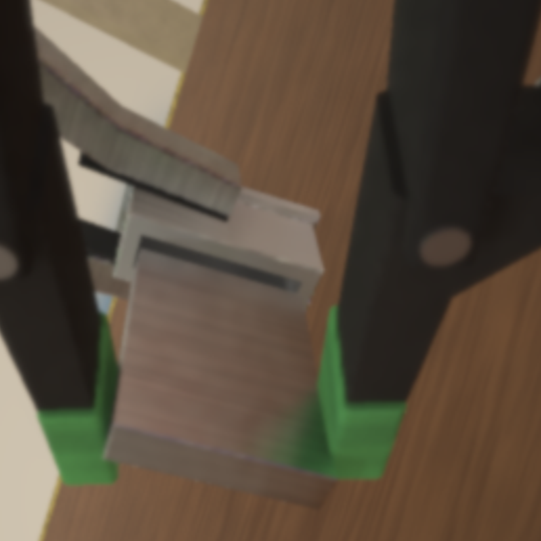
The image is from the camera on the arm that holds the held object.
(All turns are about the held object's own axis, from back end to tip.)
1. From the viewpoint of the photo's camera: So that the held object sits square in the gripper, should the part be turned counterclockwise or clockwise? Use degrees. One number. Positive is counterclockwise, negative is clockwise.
+19
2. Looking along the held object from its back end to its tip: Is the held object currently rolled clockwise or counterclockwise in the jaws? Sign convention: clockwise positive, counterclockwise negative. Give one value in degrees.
+19
